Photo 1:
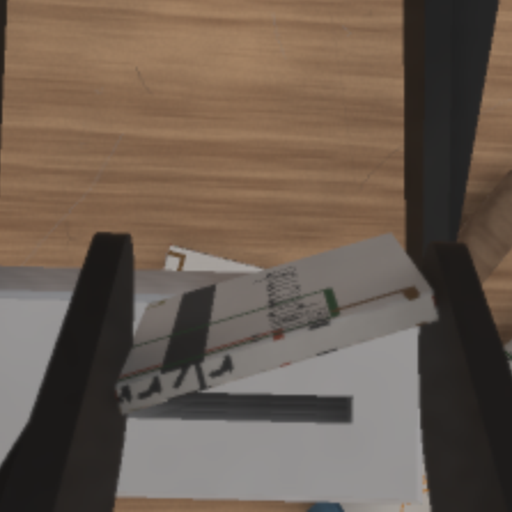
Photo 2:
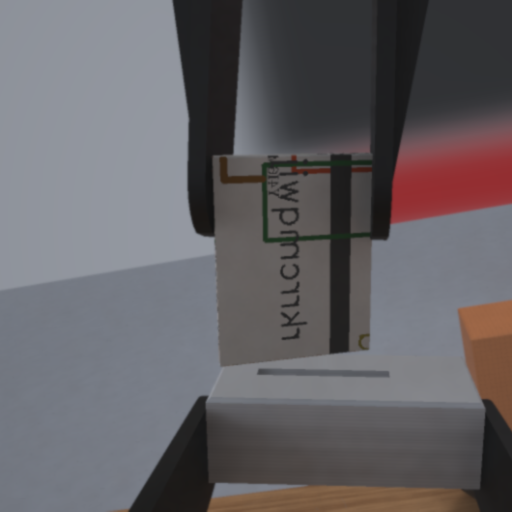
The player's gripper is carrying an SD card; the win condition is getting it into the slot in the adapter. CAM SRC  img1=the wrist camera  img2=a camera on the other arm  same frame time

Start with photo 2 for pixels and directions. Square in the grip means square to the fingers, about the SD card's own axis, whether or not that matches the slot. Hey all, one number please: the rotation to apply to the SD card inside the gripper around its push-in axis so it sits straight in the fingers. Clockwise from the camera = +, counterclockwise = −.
17.3°
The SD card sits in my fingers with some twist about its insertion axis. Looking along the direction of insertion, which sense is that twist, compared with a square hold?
Counterclockwise
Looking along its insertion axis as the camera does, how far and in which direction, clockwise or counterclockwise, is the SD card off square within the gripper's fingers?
It's 17.3° counterclockwise off square in the fingers.
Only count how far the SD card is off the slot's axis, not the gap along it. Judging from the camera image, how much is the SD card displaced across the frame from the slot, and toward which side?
4.7 mm toward the left
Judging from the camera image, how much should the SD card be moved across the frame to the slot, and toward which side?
4.7 mm toward the right
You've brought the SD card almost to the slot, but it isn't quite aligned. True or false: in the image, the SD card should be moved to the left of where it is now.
False
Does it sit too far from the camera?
No.
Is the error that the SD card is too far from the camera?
No
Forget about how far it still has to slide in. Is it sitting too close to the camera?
Yes
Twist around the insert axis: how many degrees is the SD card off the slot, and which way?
17.3°, counterclockwise
